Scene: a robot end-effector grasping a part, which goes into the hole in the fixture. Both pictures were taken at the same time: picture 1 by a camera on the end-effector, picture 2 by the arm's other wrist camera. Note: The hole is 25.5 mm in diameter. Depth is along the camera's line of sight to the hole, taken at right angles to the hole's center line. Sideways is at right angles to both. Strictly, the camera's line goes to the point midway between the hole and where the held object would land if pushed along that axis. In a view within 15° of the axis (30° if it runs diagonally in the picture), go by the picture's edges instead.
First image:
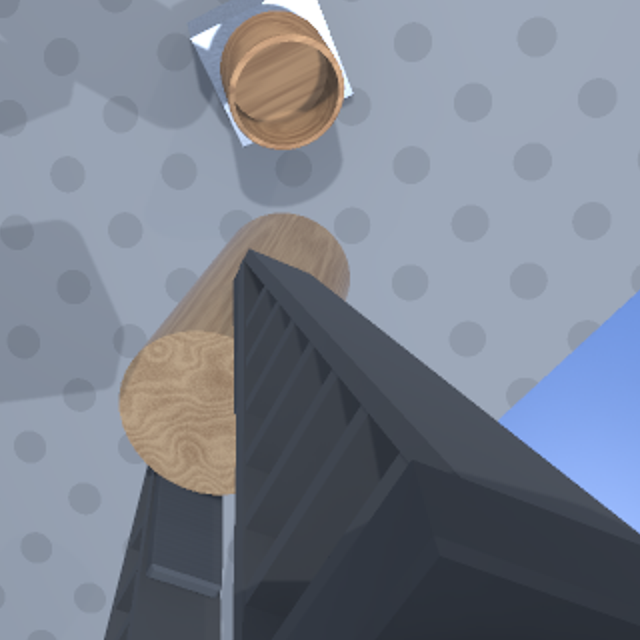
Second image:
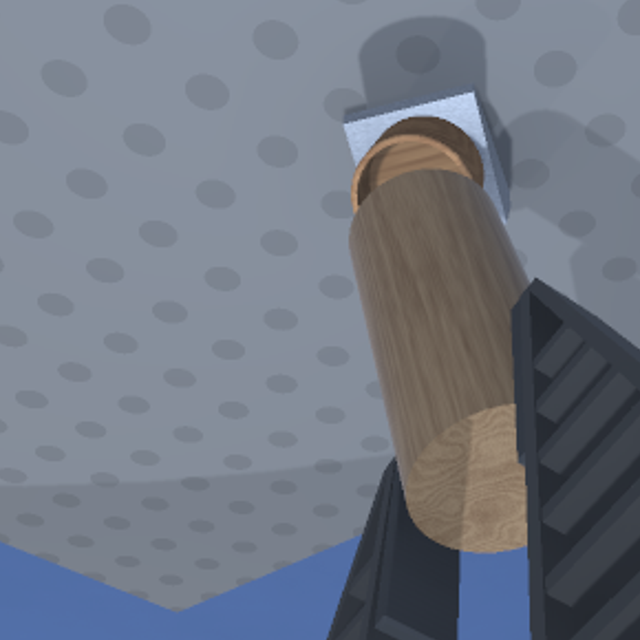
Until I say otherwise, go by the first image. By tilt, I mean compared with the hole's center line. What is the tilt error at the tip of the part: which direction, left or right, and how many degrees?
Right, 15°
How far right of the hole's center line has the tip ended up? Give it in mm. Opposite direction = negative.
-14
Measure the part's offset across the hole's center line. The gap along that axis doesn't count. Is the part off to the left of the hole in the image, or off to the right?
It's off to the left.
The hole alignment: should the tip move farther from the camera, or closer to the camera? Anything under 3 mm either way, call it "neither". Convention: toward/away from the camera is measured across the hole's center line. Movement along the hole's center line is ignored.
Closer
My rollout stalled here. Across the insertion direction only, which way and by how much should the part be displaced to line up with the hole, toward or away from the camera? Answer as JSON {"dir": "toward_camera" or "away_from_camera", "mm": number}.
{"dir": "toward_camera", "mm": 9}
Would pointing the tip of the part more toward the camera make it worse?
No
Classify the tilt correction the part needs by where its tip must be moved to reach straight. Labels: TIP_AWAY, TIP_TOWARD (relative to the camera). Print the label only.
TIP_TOWARD
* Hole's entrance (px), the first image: [287, 95]
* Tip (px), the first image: [284, 276]
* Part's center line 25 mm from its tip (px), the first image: [256, 325]
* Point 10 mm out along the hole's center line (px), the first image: [293, 109]
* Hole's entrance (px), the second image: [412, 198]
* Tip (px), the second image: [425, 238]
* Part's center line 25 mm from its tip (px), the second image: [455, 327]
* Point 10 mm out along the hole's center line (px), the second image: [405, 210]
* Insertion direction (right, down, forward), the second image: [0.09, -0.44, 0.89]
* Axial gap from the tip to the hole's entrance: 63 mm
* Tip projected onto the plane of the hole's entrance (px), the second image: [466, 150]
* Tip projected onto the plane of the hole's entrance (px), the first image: [245, 148]
